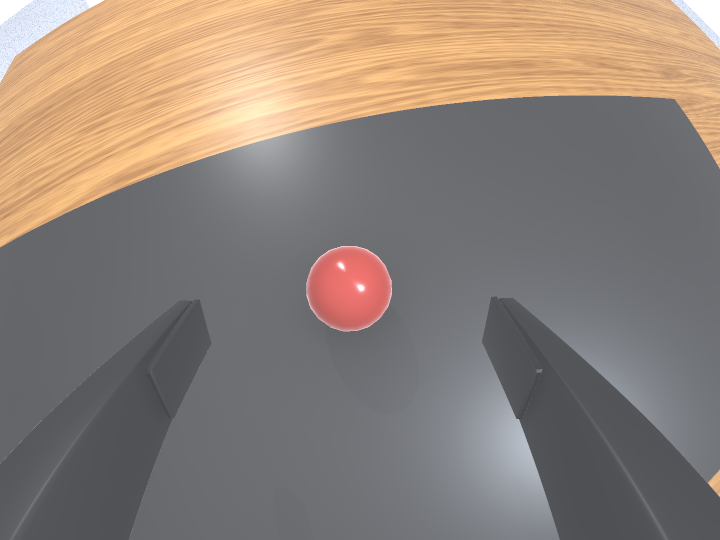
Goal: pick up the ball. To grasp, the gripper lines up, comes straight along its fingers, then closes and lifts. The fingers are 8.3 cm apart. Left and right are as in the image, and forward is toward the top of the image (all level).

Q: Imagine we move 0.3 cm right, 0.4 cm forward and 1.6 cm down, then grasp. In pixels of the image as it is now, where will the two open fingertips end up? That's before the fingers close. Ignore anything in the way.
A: (234, 318) and (477, 316)

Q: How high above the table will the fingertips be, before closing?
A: 2.8 cm

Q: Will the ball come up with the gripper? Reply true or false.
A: false

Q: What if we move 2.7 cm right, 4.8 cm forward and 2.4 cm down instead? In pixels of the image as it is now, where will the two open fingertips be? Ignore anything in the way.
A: (311, 213) and (512, 214)

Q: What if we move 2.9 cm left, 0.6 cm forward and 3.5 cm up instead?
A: (63, 262) and (399, 256)
